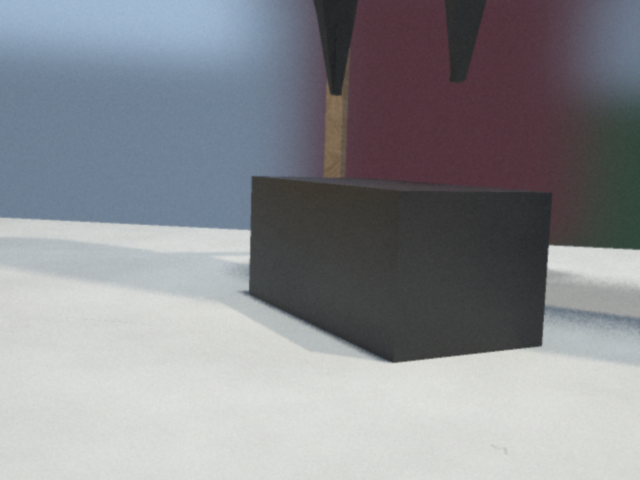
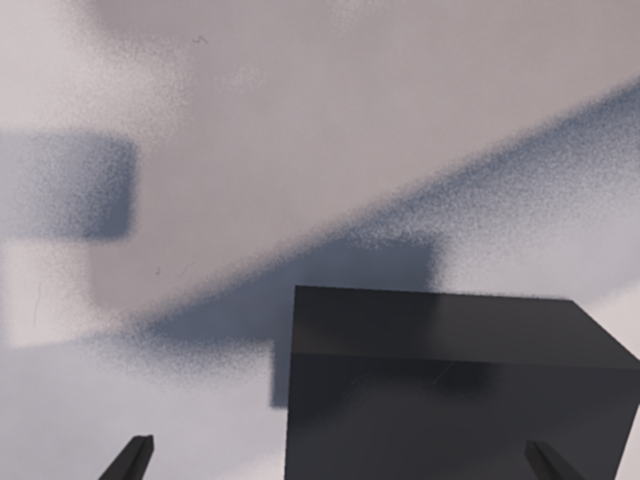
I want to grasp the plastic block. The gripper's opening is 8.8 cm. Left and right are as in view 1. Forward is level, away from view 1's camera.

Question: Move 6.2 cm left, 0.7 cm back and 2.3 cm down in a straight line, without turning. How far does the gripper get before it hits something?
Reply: All the way
